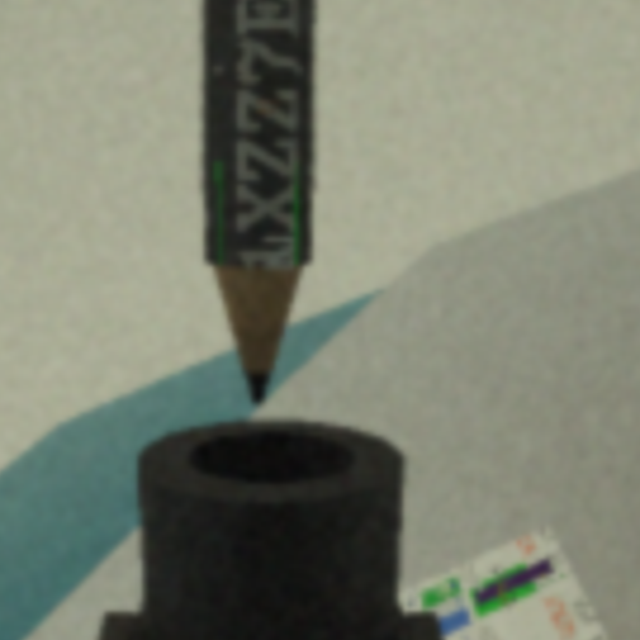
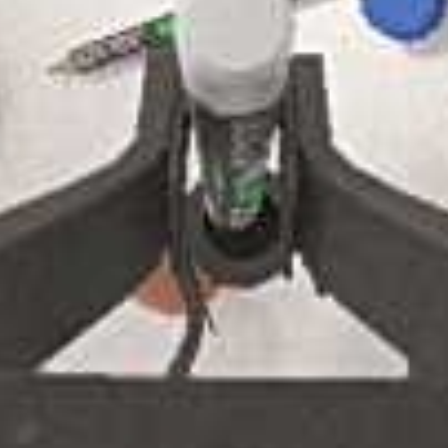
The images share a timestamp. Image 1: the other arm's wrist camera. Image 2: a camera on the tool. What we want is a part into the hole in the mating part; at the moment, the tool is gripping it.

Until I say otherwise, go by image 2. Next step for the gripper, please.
It's lined up and straight, so slide it straight in.
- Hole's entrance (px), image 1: (270, 455)
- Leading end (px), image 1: (257, 403)
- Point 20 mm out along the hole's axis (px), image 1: (271, 242)
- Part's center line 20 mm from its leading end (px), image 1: (258, 191)
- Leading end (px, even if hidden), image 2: (232, 211)
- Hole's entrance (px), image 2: (242, 222)
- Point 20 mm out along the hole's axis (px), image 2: (243, 211)
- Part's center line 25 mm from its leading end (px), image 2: (232, 194)
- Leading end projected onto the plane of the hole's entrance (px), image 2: (232, 213)
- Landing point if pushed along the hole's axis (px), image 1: (257, 448)
